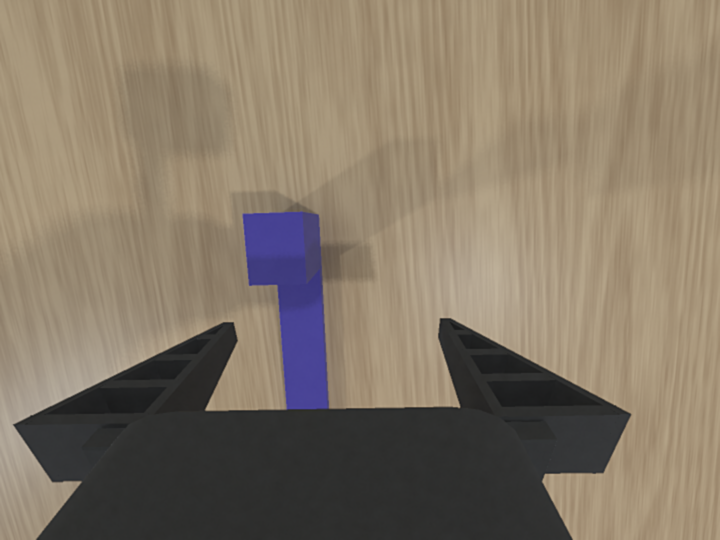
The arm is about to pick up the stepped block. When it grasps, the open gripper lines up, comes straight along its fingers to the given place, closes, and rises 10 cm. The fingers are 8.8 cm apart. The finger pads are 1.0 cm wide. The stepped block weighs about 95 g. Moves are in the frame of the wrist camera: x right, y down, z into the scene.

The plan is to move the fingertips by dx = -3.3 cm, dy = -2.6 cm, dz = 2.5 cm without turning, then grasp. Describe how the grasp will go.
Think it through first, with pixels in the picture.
Open fingertips: [192, 271] and [362, 267]
Their height above the table: 5.8 cm
Way in: clear.
The fingers overlap it by 0.5 cm from their tips.
Width at the pads: 2.9 cm
Once gripped, the pads press on it head-on.
Weight: about 95 g
Center of mass: [295, 291]
The pads can hold that.
Answer: It's held firmly, and lifts cleanly.

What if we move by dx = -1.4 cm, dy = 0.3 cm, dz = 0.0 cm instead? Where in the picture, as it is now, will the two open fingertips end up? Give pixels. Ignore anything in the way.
[204, 338] and [407, 335]
